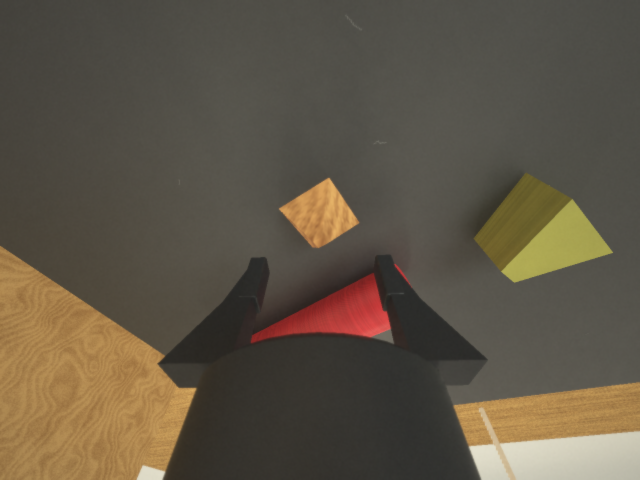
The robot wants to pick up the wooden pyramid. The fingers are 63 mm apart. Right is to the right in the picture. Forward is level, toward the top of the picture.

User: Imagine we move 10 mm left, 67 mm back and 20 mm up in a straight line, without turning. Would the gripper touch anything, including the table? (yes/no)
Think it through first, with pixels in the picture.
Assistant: Path of the gripper's tip: (321, 264) to (306, 354)
Height above the table: 32 mm to 53 mm
Nothing is in the way.
Answer: no
